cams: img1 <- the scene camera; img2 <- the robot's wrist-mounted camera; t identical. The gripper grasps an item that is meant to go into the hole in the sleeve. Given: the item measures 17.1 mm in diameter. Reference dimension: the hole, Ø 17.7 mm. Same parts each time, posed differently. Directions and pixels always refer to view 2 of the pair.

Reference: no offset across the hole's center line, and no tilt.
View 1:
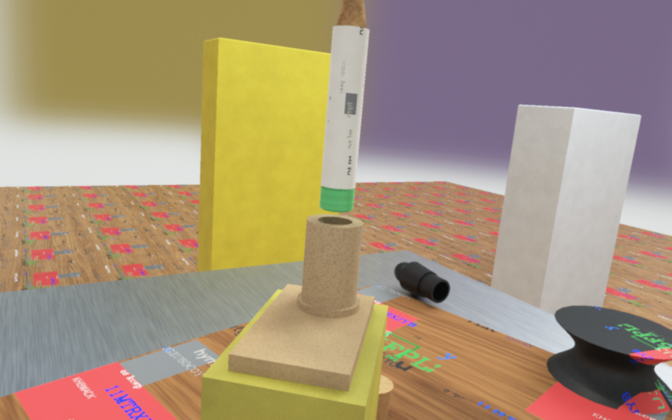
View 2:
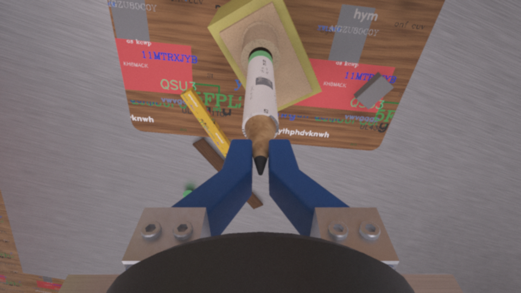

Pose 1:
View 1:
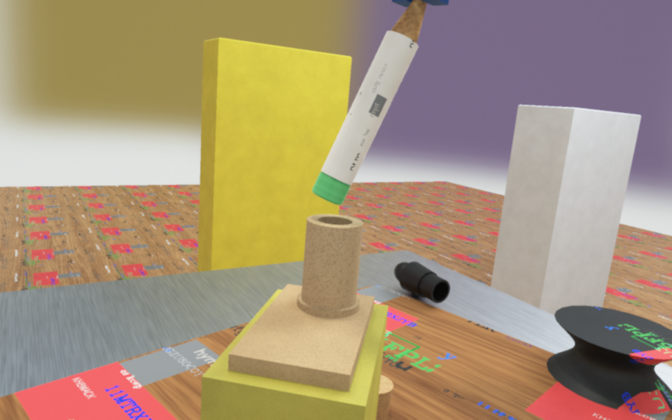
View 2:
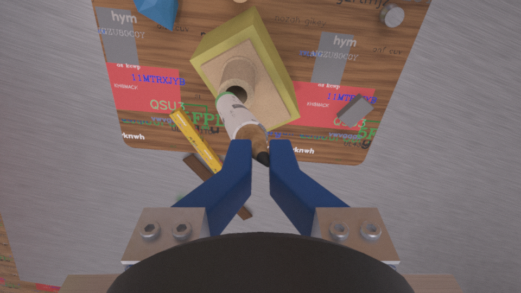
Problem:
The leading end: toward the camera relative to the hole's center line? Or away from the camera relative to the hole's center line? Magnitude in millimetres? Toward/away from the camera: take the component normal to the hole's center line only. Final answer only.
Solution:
Away, 2 mm

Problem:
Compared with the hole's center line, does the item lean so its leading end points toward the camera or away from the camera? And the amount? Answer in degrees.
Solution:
Away, 19°

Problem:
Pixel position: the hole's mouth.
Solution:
[236, 96]

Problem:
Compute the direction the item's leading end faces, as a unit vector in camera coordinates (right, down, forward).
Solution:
[-0.24, -0.34, 0.91]

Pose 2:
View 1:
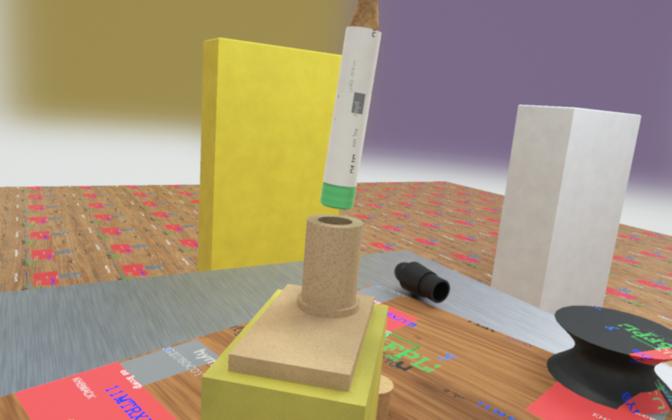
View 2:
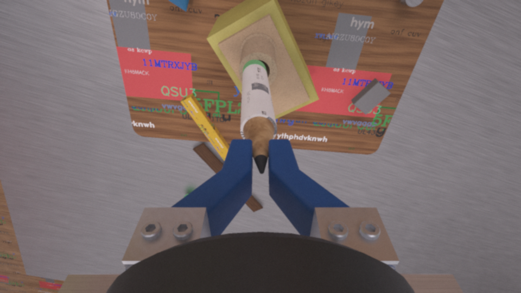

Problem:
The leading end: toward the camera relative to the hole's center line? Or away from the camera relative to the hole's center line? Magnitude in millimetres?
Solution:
Toward, 3 mm

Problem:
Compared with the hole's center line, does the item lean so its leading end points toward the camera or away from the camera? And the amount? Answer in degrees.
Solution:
Away, 4°

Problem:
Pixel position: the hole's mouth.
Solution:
[258, 71]

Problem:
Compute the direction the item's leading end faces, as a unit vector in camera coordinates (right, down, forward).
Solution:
[-0.04, -0.55, 0.84]

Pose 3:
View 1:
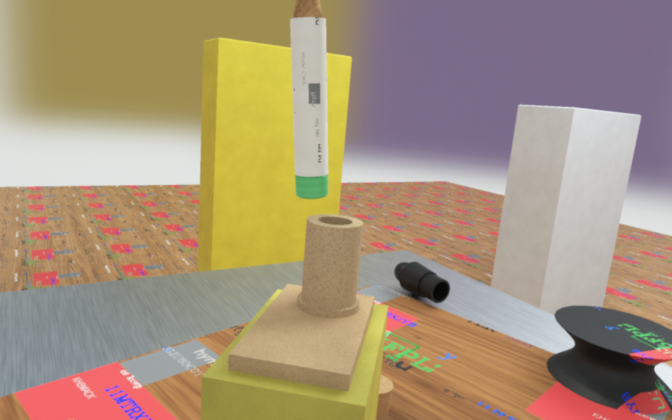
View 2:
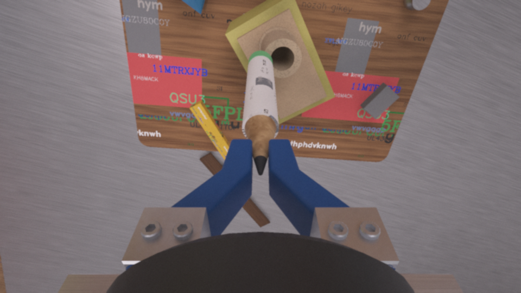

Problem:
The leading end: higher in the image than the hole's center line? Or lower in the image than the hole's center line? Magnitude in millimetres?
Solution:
0 mm

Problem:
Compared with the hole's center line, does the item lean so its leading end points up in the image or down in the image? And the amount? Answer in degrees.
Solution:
Up, 6°

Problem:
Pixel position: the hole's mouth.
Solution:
[282, 58]

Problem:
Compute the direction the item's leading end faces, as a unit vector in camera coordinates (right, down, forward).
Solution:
[0.00, -0.60, 0.80]

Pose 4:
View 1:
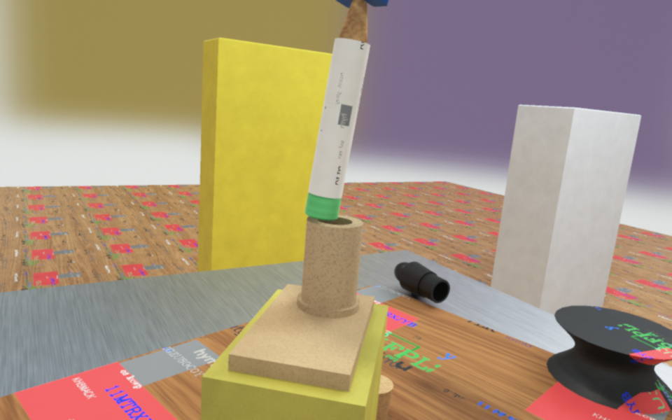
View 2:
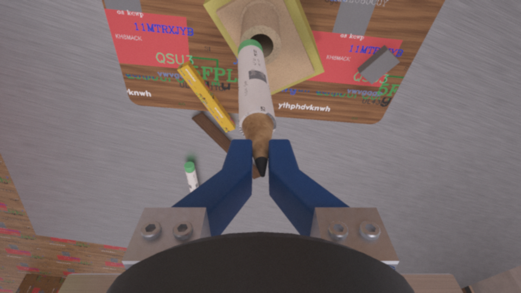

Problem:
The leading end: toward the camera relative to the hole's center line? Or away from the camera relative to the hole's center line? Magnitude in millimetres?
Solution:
Away, 3 mm

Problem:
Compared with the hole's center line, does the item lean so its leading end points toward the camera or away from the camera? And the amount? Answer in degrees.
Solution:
Away, 4°

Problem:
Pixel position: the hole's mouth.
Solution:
[260, 46]

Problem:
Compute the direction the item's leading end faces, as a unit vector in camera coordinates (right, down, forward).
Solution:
[-0.07, -0.65, 0.75]
